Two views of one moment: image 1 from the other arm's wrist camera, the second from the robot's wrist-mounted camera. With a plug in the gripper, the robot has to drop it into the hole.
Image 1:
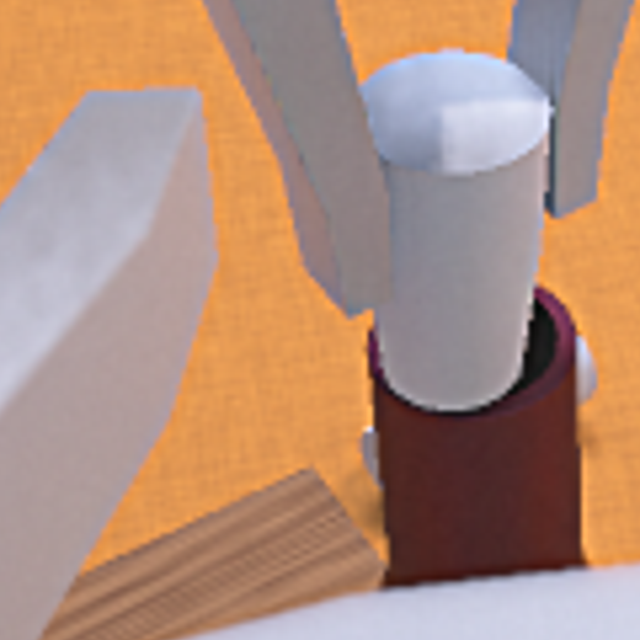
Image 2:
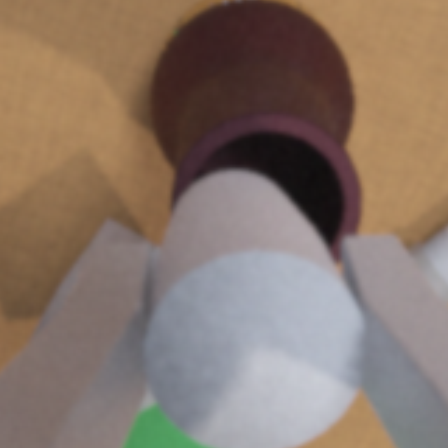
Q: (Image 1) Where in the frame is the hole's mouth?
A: (472, 340)
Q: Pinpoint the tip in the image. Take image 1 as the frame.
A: (452, 360)
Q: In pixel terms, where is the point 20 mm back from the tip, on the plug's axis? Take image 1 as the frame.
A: (451, 256)
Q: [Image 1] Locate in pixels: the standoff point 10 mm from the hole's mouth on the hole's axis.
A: (469, 291)
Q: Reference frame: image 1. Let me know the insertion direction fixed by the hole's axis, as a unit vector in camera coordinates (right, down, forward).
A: [0.01, 0.78, 0.63]
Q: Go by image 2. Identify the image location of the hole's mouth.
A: (266, 207)
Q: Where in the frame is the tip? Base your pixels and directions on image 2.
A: (233, 231)
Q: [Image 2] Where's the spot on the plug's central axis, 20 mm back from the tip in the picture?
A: (241, 277)
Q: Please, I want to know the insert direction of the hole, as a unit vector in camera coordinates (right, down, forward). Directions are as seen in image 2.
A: [-0.02, -0.34, 0.94]
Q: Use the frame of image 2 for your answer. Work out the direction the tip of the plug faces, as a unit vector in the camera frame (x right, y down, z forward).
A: [-0.07, -0.34, 0.94]
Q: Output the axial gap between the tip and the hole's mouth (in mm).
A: 1.8
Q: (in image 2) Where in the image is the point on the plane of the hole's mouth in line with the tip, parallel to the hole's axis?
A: (232, 227)
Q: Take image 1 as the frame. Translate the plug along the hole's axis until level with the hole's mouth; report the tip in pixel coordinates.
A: (452, 369)
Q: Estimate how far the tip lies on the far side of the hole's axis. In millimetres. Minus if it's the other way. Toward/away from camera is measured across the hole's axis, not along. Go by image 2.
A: 2.9
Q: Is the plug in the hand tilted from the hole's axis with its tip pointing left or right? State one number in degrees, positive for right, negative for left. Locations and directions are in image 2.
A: -2.8
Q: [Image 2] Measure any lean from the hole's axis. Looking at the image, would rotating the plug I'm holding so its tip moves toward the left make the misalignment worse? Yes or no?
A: Yes
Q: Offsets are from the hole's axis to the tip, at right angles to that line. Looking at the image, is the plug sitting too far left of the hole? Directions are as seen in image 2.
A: Yes
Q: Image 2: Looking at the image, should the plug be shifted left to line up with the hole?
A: No
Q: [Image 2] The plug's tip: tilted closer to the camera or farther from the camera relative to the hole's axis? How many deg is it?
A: 0.4° closer
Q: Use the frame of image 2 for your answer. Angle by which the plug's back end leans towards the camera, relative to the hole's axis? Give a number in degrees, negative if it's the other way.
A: -0.4
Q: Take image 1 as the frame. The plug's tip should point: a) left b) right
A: b
